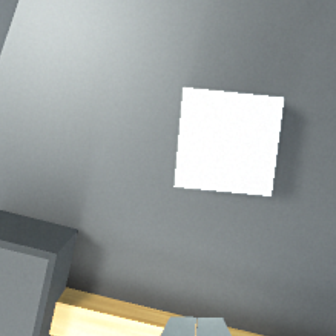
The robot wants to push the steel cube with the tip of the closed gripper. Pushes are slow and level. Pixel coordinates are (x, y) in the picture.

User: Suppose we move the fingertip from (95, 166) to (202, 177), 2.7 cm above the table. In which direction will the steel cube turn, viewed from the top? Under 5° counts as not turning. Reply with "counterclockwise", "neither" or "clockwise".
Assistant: counterclockwise
